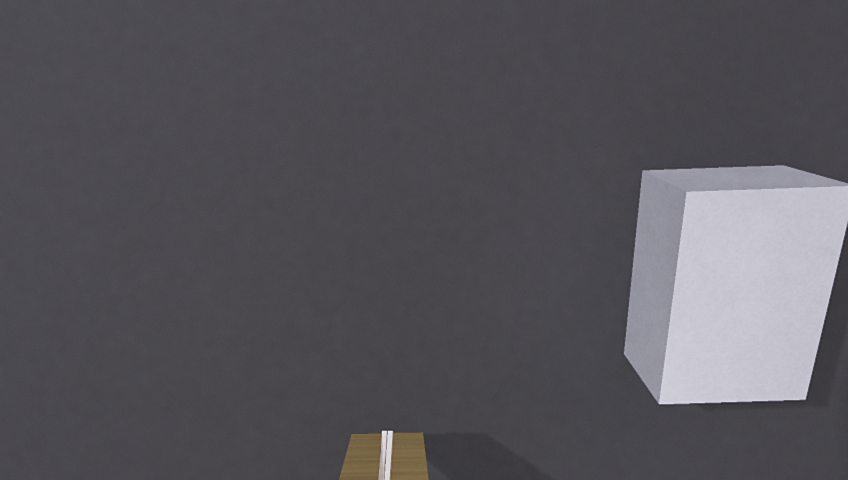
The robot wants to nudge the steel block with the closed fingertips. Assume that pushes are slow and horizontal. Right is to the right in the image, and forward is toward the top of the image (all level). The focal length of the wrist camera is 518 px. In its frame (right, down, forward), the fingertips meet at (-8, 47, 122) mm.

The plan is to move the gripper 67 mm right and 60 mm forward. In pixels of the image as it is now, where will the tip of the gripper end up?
(718, 192)

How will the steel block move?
It slides, and turns clockwise by about 35° (seen from above).
